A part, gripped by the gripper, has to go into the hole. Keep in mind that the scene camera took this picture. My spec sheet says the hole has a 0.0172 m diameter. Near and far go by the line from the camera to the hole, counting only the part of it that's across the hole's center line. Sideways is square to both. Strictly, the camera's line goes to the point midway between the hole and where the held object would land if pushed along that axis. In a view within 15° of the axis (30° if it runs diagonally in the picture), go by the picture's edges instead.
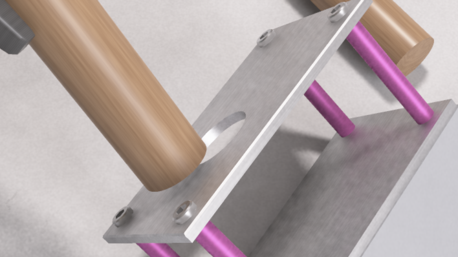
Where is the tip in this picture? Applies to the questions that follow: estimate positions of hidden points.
(175,165)
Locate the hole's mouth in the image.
(217,138)
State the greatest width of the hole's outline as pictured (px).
75 px
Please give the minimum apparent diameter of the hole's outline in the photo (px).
23 px
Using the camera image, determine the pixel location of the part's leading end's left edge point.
(146,188)
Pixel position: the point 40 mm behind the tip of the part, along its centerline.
(65,24)
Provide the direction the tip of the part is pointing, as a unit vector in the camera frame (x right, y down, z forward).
[0.52, 0.72, 0.46]
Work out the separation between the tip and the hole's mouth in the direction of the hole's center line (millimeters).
3 mm
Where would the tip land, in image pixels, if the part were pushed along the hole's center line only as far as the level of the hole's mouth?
(185,175)
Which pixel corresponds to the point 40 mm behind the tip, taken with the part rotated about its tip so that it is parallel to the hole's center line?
(46,36)
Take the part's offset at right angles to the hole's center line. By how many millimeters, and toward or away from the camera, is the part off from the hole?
3 mm toward the camera.
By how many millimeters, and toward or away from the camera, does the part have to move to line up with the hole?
3 mm away from the camera.
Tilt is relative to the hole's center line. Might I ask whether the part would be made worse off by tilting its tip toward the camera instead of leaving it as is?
No
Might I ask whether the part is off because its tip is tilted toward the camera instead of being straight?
No
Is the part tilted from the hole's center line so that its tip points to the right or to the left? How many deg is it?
Left, 7°
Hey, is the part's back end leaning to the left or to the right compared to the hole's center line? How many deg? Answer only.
Right, 7°
